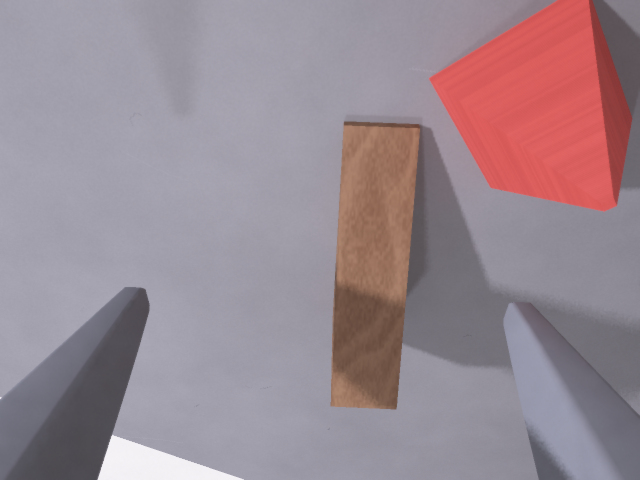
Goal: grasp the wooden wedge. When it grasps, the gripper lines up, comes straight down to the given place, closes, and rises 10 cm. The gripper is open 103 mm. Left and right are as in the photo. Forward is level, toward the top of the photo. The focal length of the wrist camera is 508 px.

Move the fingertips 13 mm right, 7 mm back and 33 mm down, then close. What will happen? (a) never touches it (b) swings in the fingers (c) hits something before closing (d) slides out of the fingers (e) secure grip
e
